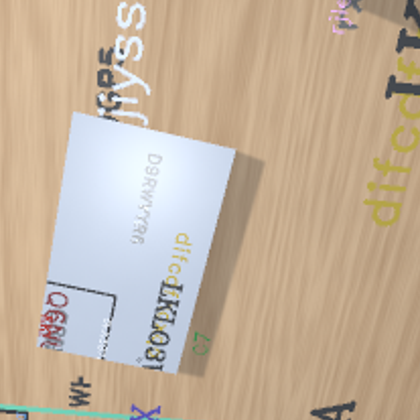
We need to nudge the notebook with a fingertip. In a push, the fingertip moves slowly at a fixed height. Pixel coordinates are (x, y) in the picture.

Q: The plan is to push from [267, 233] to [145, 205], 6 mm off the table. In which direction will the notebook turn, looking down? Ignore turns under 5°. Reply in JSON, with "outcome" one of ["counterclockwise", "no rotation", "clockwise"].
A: {"outcome": "counterclockwise"}
